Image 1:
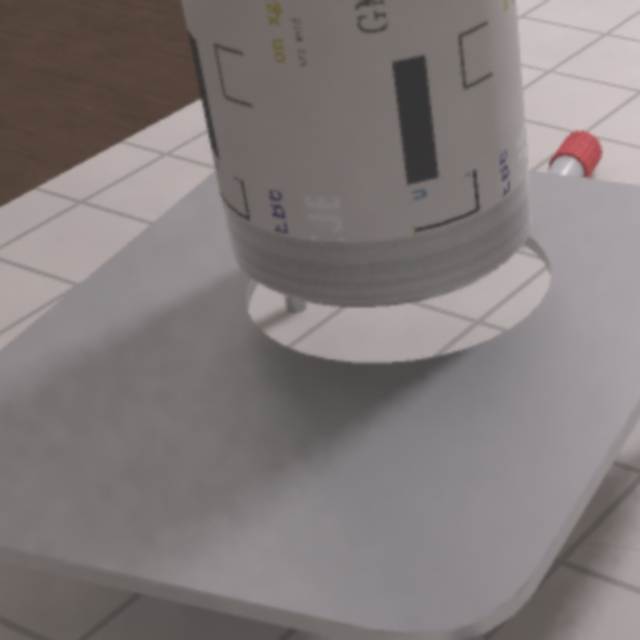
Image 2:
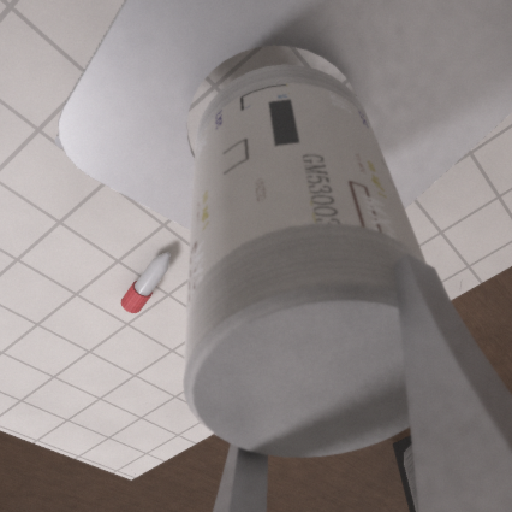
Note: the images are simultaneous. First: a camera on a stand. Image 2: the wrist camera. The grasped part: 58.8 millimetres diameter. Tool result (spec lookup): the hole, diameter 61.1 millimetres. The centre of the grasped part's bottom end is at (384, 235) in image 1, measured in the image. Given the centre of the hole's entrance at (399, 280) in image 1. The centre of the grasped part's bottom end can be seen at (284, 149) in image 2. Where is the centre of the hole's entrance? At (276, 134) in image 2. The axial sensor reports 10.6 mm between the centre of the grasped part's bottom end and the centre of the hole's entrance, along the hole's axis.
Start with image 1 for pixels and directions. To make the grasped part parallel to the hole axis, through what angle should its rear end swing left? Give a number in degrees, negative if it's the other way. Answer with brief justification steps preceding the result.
Leading end at (384, 235)
30 mm back along its center line: (364, 92)
If it were straight, that would be at (364, 92)
The difference has a component of 0.0 px right
At about 5.43 px/mm, that's 0.0 / 5.43 = 0.0 mm
Its rear end leans asin(0.0 / 30) = 0° that way
Final answer: 0
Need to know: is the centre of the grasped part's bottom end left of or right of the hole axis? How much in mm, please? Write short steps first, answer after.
Leading end at (384, 235), hole at (399, 280)
Gap along the axis ≈ 10.6 mm
Pushed straight in, it lands at (390, 282)
Its miss has a component of 9.4 px left
Scale that way ≈ 5.02 px/mm
Offset = 9.4 / 5.02 = 1.9 mm
Final answer: left, 1.9 mm
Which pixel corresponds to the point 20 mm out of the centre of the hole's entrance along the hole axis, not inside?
(387, 190)
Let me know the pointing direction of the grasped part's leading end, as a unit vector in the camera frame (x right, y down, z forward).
[0.03, 0.79, 0.61]
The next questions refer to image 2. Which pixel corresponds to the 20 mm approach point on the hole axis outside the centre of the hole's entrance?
(280, 165)
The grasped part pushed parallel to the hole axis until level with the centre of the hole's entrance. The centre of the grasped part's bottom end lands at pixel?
(281, 133)
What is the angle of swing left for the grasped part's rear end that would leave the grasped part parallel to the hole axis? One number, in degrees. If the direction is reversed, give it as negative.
0
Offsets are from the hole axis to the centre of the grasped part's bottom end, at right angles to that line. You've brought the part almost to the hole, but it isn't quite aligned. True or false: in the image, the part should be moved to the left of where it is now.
True
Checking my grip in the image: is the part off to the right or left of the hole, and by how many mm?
Right, 2.0 mm
